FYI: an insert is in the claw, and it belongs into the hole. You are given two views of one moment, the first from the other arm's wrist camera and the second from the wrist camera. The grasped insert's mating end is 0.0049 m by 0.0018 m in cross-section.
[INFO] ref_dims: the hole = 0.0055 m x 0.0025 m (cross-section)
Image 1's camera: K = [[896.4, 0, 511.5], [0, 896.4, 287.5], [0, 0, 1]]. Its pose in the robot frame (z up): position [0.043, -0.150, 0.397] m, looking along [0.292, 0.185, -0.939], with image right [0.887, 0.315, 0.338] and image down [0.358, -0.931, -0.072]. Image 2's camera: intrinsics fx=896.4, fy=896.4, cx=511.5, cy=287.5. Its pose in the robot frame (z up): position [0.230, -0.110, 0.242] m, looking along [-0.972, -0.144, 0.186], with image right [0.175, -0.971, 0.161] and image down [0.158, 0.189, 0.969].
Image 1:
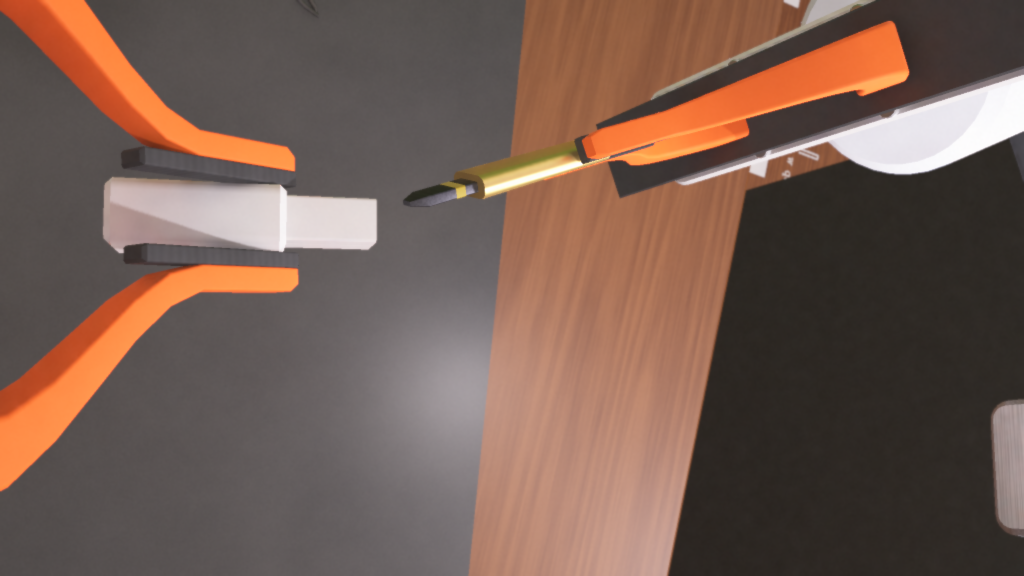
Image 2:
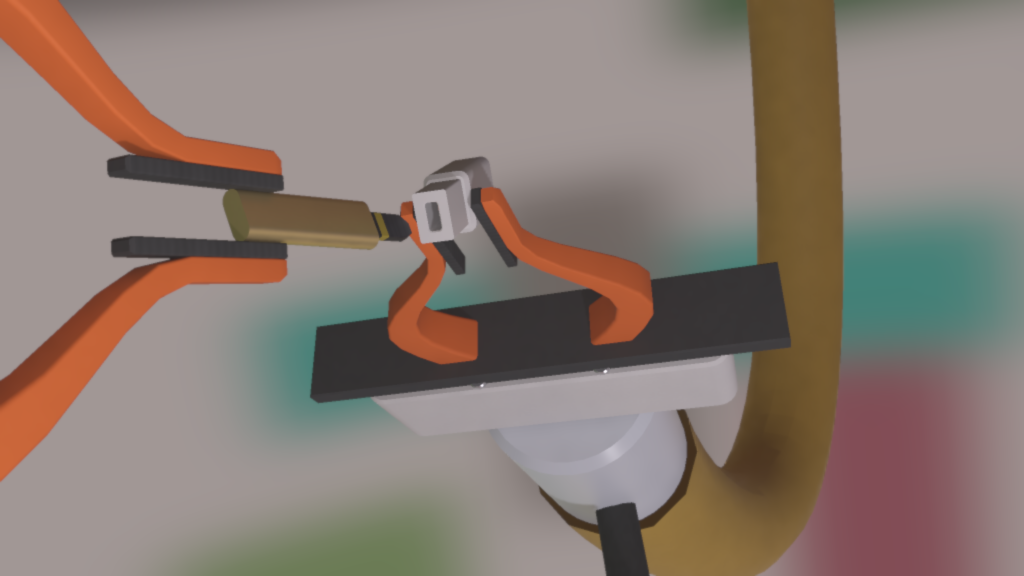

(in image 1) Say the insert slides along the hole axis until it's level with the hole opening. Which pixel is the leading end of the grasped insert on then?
(372, 202)
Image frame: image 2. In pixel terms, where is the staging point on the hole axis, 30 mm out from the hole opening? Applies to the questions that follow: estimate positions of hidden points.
(386, 253)
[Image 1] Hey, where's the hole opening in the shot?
(372, 224)
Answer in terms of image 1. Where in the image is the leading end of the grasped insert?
(406, 203)
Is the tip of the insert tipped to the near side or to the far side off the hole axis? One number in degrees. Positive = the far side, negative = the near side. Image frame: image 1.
-20
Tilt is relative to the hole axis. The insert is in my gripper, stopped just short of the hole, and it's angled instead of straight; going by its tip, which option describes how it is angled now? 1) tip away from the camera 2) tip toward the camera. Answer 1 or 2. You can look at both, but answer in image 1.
2
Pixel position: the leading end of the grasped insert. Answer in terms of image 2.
(408, 228)
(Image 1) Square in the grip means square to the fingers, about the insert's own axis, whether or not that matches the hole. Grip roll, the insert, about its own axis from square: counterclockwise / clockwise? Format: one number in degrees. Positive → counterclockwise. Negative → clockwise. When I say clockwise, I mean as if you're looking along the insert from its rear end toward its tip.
21
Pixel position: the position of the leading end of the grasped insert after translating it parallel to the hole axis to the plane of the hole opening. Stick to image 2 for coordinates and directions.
(416, 223)
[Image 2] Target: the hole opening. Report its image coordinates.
(433, 216)
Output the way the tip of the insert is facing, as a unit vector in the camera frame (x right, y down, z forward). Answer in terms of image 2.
[0.51, -0.01, 0.86]
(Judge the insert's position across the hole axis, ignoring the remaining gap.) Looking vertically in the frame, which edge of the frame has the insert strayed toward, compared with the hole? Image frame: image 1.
The top edge
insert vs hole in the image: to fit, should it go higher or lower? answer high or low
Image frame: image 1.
low
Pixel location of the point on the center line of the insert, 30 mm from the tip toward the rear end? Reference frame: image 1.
(550, 161)
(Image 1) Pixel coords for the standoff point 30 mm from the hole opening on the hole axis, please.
(553, 231)
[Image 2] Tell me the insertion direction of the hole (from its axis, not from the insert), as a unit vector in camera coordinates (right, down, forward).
[0.16, -0.27, 0.95]
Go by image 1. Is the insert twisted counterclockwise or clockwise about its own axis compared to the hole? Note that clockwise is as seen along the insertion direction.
counterclockwise
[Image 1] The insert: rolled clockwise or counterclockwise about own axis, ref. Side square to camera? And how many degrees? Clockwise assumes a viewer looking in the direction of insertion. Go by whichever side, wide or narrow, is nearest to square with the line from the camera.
counterclockwise, 17°
